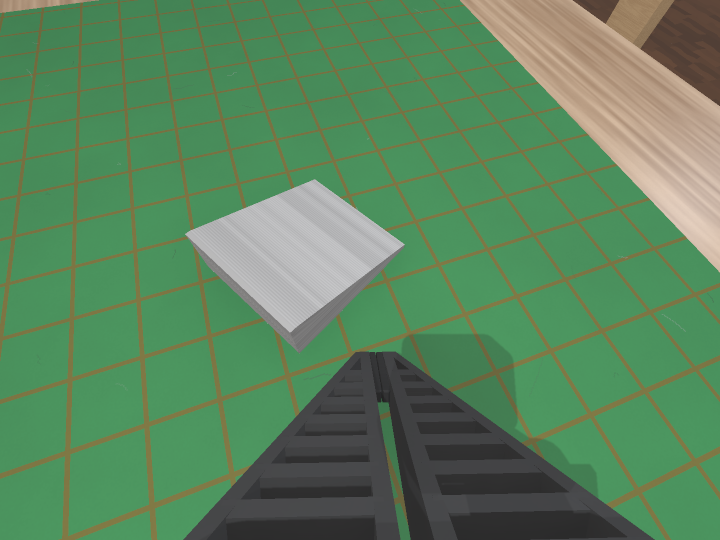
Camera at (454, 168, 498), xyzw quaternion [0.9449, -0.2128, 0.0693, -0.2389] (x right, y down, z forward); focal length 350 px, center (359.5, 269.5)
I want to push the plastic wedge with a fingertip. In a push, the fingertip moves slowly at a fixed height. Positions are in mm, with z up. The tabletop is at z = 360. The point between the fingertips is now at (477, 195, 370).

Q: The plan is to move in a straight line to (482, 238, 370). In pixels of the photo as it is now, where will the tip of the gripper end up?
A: (339, 259)

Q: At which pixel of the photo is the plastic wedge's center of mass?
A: (291, 259)

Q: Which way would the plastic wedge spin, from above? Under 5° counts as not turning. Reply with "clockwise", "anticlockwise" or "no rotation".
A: anticlockwise

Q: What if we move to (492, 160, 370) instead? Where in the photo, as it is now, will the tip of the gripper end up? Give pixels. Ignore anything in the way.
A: (462, 431)

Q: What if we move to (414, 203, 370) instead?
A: (199, 415)
